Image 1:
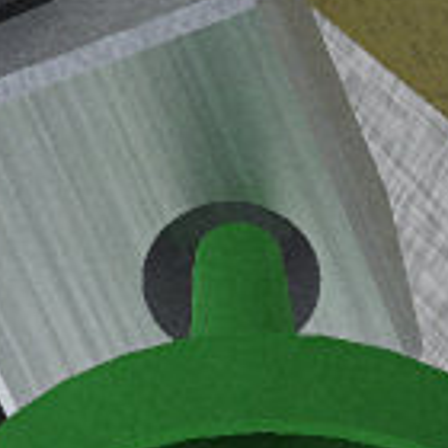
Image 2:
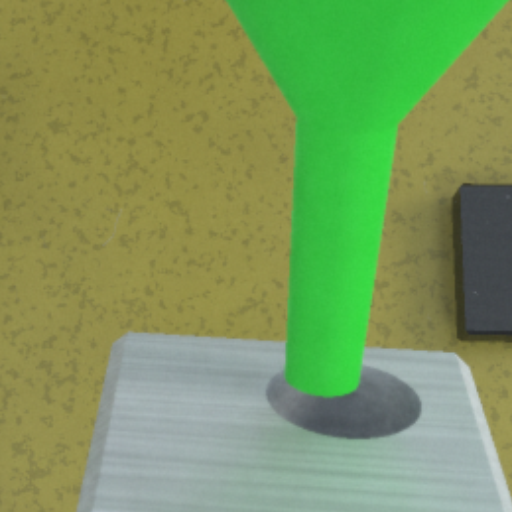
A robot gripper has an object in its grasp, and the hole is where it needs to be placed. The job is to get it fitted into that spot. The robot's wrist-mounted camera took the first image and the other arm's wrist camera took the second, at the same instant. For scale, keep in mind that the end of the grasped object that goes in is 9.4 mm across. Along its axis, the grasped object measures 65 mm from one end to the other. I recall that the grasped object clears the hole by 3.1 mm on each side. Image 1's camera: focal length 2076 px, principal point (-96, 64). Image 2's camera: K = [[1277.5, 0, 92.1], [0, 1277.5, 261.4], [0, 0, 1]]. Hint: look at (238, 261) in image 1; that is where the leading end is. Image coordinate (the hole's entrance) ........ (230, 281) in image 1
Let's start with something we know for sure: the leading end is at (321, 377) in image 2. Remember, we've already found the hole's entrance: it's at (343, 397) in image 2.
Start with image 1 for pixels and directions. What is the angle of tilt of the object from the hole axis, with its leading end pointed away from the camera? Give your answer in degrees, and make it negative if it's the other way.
0
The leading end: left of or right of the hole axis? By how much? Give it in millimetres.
0.8 mm right
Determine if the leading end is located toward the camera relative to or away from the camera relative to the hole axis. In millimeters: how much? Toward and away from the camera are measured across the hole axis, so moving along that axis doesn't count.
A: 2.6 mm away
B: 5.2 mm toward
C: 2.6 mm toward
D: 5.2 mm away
C
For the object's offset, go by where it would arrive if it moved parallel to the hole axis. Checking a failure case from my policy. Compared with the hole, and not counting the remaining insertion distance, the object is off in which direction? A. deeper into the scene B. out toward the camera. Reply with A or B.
B
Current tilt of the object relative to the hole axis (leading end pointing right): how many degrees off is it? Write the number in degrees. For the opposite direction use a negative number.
0
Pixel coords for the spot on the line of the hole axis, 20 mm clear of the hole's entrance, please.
(237, 396)
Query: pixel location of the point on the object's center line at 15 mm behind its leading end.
(243, 344)
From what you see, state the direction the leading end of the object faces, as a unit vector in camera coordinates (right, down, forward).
[0.12, -0.36, 0.93]
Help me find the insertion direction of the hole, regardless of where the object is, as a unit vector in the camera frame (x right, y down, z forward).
[0.12, -0.36, 0.93]
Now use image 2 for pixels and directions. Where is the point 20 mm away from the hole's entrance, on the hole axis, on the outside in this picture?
(362, 215)
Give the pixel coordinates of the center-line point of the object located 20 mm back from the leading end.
(339, 195)
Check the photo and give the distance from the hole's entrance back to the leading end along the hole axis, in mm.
1.3
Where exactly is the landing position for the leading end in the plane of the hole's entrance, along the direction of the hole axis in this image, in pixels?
(320, 389)
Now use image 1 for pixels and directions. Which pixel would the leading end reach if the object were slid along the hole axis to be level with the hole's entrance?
(237, 254)
